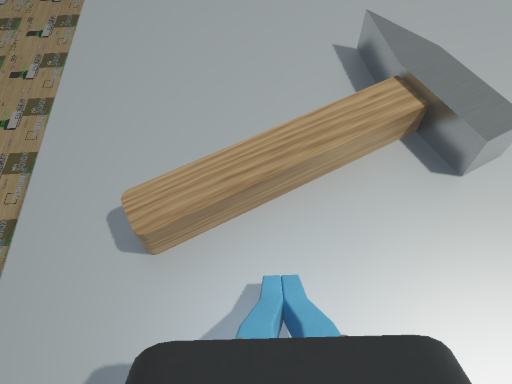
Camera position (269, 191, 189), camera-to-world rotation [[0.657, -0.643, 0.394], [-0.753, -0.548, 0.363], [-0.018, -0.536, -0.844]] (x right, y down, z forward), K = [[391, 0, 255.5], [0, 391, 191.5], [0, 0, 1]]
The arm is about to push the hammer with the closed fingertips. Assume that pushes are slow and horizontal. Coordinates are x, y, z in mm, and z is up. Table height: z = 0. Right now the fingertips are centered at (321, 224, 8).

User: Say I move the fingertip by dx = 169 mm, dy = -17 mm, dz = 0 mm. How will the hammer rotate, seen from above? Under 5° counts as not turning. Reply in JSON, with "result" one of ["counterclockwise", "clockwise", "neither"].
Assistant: {"result": "counterclockwise"}
